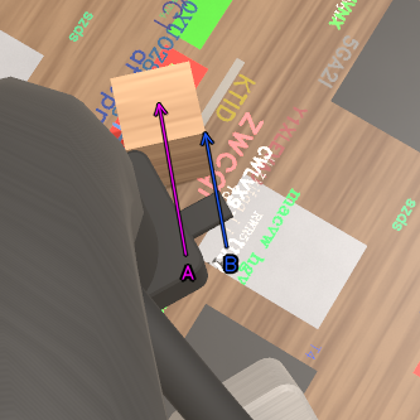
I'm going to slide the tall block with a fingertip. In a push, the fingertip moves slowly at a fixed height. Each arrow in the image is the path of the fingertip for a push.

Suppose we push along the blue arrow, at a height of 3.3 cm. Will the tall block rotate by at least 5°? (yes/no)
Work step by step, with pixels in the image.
The push goes from [226, 246] to [205, 133].
In the image, it goes mostly up.
The center of mass is at [165, 130].
The push's line passes right of the center of mass.
Pushing up, right of the center of mass, turns it counterclockwise.
Answer: yes
